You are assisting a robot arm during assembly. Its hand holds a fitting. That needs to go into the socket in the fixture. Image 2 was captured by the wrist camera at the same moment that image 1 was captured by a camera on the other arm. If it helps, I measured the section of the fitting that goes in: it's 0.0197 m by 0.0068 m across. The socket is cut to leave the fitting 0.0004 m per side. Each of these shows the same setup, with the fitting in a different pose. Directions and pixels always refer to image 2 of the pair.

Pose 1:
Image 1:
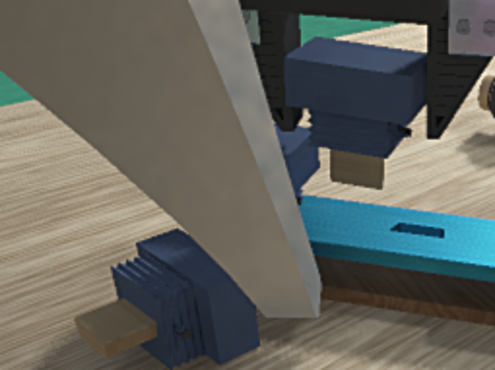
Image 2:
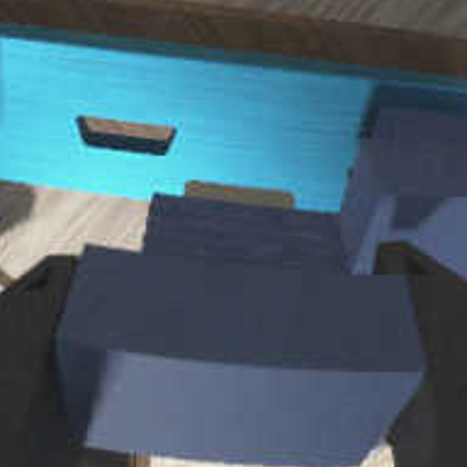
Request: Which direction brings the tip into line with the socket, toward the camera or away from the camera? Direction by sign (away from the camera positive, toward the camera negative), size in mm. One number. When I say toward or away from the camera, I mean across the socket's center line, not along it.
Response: -0.3
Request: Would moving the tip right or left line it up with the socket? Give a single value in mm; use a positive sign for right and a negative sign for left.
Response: -22.4
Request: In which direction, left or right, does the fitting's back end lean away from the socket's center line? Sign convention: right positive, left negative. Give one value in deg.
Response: -3

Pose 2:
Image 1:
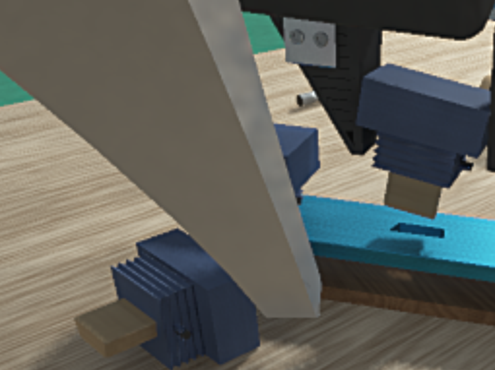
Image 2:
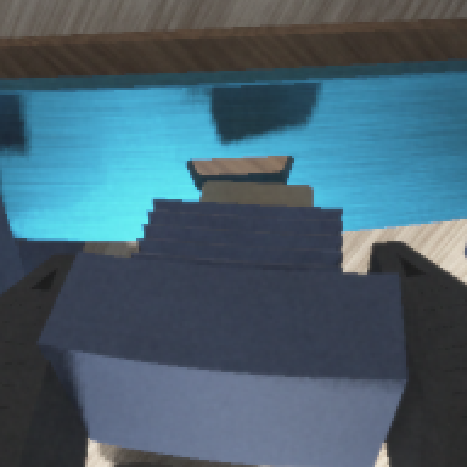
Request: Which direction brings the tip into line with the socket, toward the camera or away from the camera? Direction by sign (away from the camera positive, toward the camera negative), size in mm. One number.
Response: 0.0
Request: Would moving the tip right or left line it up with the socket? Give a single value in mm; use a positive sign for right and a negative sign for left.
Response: -3.1
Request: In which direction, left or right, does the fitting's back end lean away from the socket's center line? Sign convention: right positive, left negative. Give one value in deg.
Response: -9

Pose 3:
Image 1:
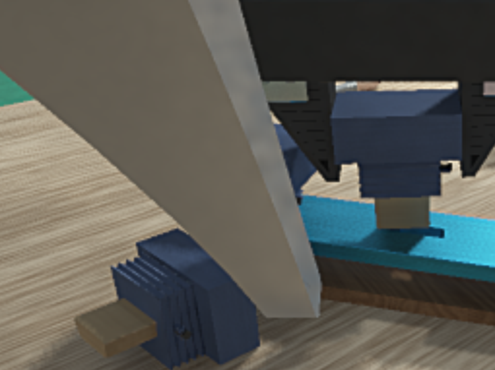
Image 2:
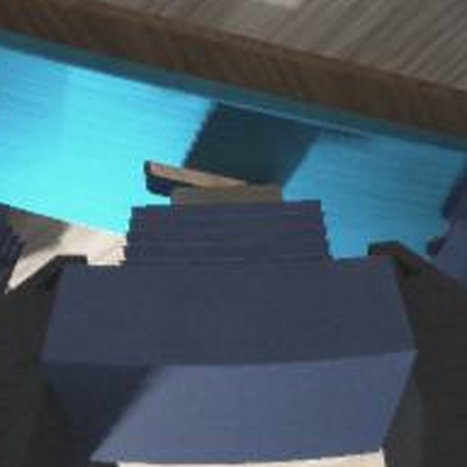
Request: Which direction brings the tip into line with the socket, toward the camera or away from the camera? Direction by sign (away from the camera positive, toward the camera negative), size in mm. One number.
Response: -0.8
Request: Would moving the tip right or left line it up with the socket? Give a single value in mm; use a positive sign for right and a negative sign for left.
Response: -5.8
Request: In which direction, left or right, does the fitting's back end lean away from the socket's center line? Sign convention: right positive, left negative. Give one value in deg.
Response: 3

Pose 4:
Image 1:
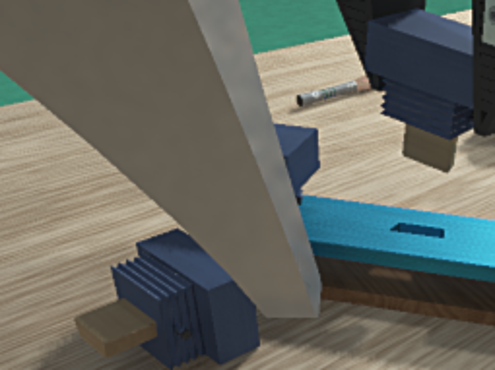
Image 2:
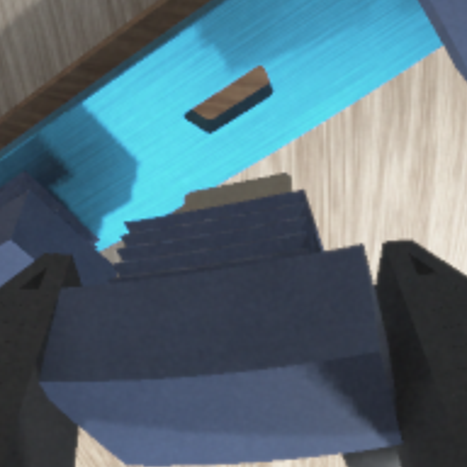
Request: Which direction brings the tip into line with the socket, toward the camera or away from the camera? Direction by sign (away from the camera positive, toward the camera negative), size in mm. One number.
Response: -5.0
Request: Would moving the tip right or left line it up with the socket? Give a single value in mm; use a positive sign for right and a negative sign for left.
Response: -0.5
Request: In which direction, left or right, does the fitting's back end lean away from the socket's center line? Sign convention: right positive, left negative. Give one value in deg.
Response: -6

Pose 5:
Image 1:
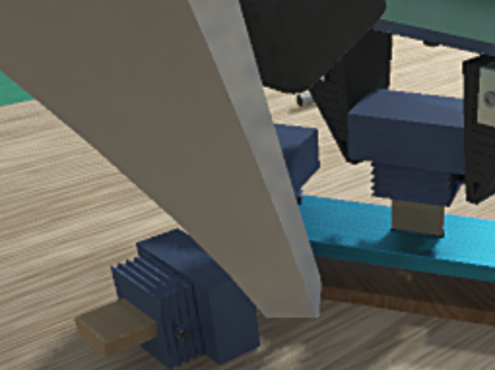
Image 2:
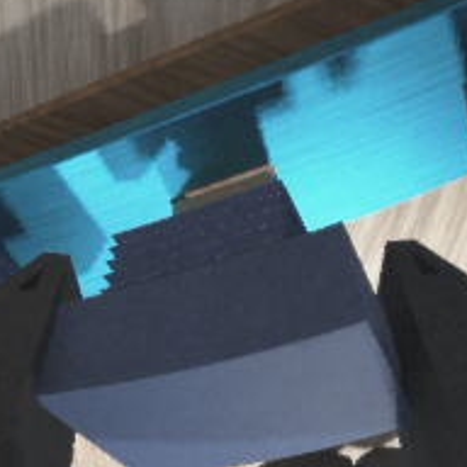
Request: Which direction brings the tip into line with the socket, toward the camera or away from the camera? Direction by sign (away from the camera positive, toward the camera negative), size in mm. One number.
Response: 0.0
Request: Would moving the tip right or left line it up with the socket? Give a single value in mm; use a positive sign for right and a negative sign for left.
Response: 0.0
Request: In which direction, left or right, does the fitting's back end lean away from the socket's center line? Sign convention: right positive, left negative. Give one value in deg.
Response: 0

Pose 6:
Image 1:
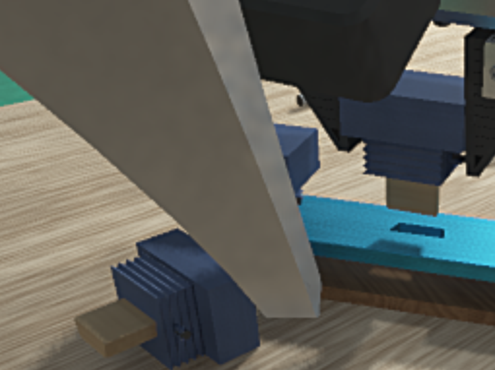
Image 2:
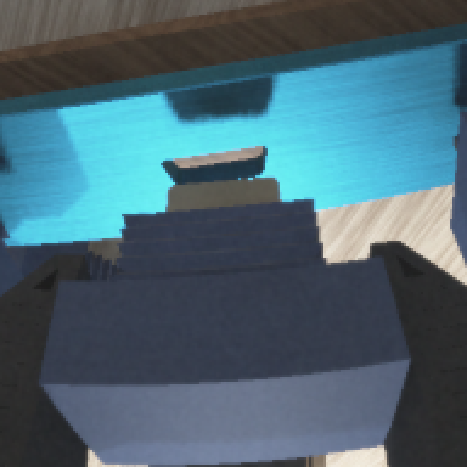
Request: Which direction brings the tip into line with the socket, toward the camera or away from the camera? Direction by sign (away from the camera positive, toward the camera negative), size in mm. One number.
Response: 1.3
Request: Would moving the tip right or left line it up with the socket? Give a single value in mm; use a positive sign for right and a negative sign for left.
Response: -1.3
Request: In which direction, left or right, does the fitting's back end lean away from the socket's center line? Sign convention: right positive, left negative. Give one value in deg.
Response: 0
